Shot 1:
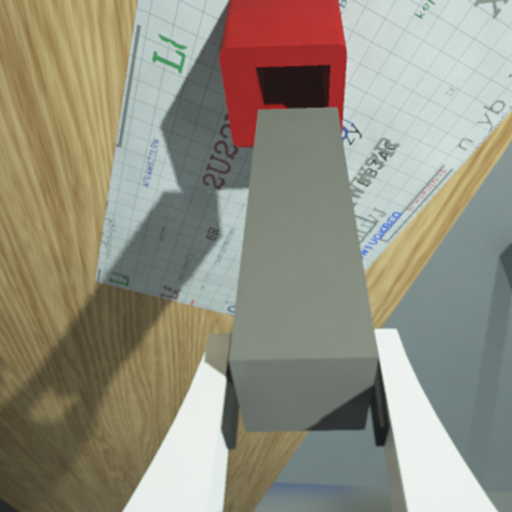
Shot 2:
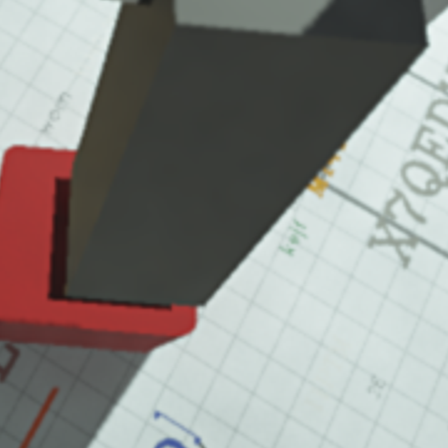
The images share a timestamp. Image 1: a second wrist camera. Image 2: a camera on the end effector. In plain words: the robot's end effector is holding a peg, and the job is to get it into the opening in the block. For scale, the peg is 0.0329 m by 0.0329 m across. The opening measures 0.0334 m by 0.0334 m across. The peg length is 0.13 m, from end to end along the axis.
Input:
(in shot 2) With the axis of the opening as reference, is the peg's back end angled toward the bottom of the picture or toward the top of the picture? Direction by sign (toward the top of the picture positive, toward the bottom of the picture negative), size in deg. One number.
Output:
8

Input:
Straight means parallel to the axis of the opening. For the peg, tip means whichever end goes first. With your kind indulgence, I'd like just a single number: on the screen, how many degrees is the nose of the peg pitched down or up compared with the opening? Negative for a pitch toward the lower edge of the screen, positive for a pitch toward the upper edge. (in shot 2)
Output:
-8°

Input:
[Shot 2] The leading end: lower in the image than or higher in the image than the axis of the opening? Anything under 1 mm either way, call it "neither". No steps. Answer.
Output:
Lower

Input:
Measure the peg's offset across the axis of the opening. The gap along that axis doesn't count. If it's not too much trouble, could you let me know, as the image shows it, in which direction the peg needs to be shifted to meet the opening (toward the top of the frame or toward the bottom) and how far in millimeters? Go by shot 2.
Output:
Toward the top of the frame, 3.4 mm

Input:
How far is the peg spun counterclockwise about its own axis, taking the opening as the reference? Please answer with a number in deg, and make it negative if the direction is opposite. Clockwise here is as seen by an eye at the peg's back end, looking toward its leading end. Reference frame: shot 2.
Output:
0
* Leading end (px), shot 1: (298, 146)
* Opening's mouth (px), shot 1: (294, 102)
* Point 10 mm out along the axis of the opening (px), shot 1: (294, 114)
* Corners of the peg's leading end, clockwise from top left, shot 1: (258, 109), (337, 107), (334, 179), (264, 181)
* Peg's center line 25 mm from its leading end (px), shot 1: (299, 176)
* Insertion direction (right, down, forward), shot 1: [-0.01, -0.83, 0.56]
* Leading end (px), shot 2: (135, 234)
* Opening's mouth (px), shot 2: (111, 242)
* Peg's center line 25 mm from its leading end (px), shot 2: (154, 199)
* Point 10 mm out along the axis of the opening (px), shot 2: (117, 235)
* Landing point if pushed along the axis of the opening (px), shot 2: (117, 255)
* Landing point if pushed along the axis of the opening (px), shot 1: (297, 109)
